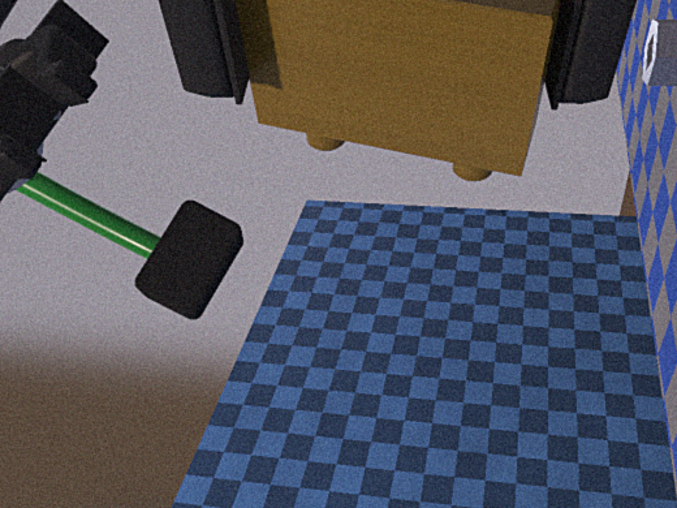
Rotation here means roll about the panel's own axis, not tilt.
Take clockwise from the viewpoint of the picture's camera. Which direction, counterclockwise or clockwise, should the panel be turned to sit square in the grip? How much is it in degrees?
counterclockwise, 16 degrees

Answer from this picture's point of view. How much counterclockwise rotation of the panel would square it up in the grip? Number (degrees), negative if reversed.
16

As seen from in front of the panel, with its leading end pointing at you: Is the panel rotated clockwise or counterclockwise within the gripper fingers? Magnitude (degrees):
counterclockwise, 16 degrees

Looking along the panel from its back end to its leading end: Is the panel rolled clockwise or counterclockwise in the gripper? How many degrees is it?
clockwise, 16 degrees
